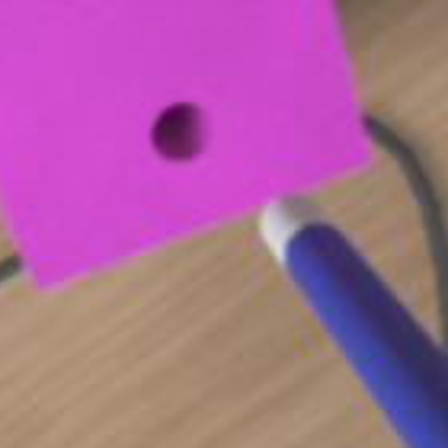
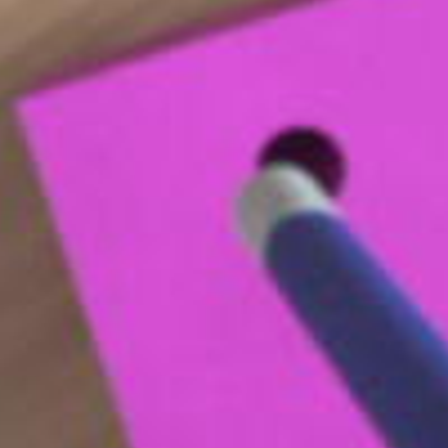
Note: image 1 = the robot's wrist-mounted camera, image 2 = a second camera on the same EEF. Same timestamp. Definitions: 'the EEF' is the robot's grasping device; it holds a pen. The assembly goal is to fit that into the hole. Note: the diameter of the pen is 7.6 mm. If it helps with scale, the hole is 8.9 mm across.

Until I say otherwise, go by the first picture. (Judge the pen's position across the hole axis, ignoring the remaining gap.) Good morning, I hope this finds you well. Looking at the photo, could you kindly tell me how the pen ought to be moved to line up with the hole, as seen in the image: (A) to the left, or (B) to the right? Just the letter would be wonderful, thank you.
A

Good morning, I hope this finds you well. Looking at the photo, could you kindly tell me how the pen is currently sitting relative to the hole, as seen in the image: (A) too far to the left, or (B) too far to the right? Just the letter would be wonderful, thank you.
B

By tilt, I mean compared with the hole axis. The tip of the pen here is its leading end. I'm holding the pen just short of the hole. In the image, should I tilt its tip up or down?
Up

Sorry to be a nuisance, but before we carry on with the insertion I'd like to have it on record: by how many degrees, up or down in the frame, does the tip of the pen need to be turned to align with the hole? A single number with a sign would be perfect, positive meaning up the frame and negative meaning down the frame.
+8°

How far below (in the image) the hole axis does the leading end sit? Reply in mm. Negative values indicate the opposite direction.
-0.1

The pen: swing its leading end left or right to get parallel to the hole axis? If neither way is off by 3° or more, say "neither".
Left

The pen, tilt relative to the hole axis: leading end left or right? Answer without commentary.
Right
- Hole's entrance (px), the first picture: (181, 132)
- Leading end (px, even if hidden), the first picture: (290, 220)
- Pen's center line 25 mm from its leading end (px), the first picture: (338, 284)
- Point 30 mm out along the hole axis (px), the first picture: (254, 219)
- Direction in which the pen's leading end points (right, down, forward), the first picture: [0.00, -0.22, 0.98]
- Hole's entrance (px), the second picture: (301, 169)
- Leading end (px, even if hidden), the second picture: (273, 206)
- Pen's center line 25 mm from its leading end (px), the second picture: (340, 294)
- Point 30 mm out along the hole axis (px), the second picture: (321, 204)
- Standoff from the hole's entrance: 31.1 mm
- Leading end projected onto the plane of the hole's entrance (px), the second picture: (258, 169)
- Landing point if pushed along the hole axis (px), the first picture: (210, 129)
